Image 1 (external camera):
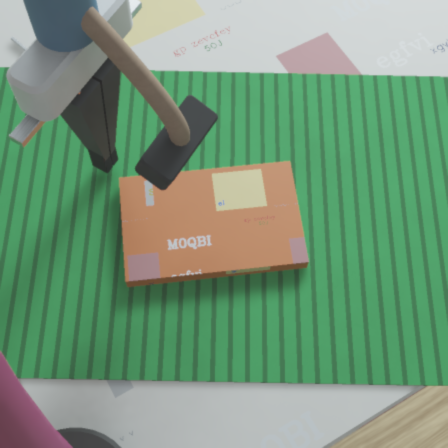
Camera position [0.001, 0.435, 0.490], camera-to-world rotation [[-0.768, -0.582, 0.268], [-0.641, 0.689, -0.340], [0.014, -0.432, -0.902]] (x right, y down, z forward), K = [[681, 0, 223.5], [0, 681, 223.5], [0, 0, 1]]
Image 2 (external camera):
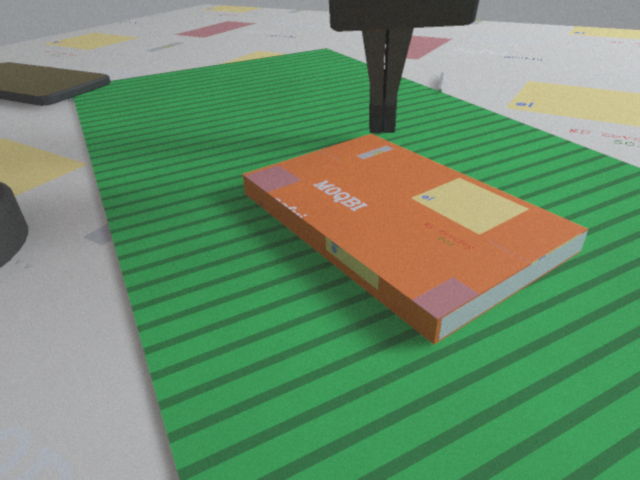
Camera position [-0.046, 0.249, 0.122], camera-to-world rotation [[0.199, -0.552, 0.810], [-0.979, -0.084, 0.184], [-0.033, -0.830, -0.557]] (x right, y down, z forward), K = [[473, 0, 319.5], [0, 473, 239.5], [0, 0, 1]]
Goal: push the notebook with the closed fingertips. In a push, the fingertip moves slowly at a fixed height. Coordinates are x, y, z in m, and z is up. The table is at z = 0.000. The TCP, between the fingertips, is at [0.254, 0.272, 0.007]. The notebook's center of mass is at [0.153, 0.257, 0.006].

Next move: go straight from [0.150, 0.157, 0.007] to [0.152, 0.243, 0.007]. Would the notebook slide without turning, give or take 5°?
No.
